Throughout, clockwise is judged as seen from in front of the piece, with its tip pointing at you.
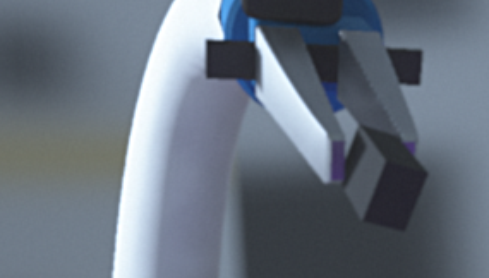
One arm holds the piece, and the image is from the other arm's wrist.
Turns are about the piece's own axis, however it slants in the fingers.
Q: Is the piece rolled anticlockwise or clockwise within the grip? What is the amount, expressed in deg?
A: clockwise, 17.5°
